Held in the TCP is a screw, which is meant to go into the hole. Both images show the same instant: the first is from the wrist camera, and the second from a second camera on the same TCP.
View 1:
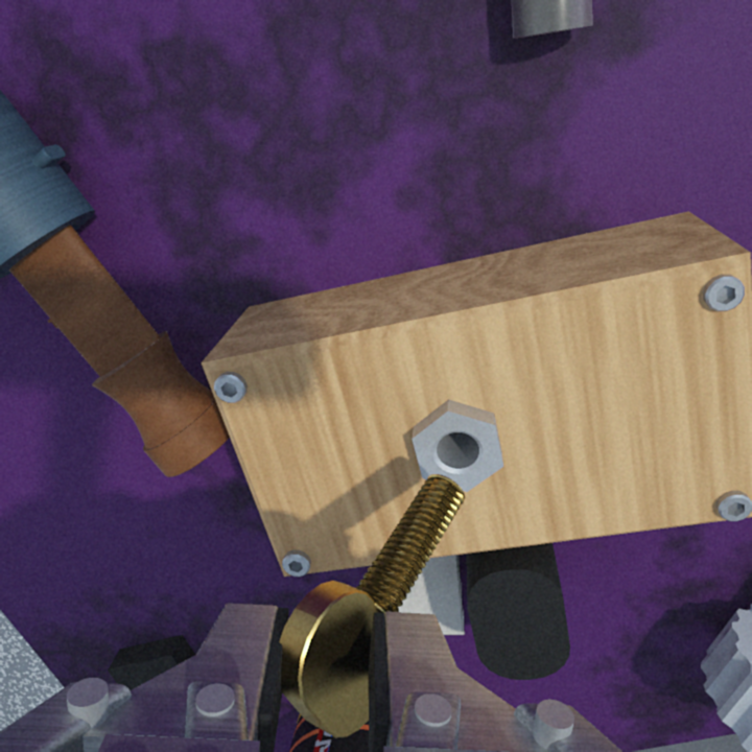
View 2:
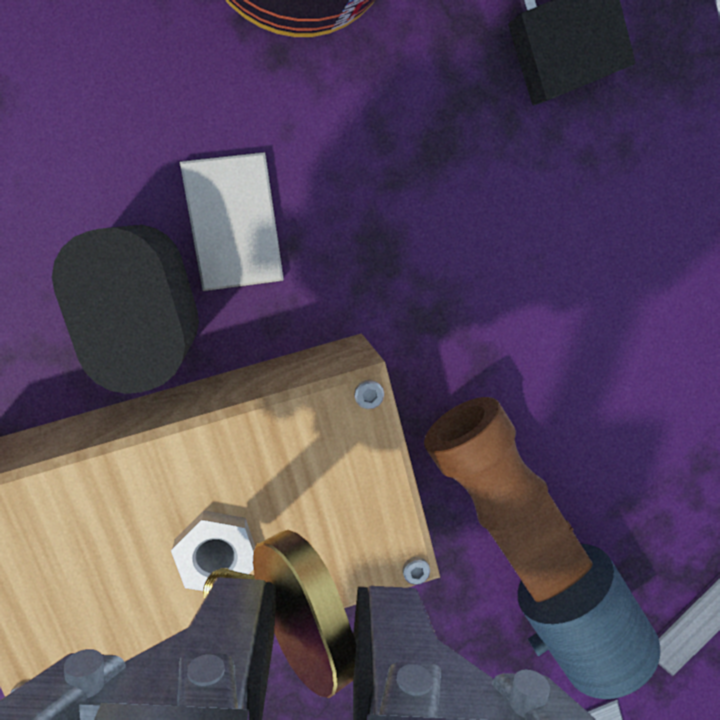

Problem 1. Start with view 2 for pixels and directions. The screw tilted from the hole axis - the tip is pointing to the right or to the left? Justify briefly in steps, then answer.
Tip at (220, 588)
30 mm back along its center line: (288, 608)
If it were straight, that would be at (209, 696)
The difference has a component of 69.5 px to the right
At about 6.28 px/mm, that's 69.5 / 6.28 = 11.1 mm
Its tail end leans asin(11.1 / 30) = 22° that way, so its tip points to the left
Answer: Left

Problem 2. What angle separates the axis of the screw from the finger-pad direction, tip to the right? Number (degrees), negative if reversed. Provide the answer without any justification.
-30

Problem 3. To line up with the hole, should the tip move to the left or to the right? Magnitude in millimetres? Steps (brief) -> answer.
Tip at (220, 588), hole at (214, 558)
Gap along the axis ≈ 12.2 mm
Pushed straight in, it lands at (224, 557)
Its miss has a component of 9.2 px to the right
Scale that way ≈ 4.62 px/mm
Offset = 9.2 / 4.62 = 2.0 mm
Answer: Left, 2.0 mm

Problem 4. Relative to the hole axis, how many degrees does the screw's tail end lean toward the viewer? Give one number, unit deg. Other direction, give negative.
27
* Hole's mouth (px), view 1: (457, 452)
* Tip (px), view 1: (446, 487)
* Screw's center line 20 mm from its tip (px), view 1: (390, 578)
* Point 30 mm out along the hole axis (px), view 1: (457, 553)
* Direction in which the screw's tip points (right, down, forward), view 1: [0.52, -0.65, 0.55]
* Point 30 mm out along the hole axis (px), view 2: (202, 647)
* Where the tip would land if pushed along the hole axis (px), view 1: (447, 452)

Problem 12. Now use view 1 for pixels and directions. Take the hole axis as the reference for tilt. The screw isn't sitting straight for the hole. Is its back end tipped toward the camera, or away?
Away

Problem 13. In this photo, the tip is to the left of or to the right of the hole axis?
Left

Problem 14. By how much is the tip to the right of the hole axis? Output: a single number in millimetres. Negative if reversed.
-2.0
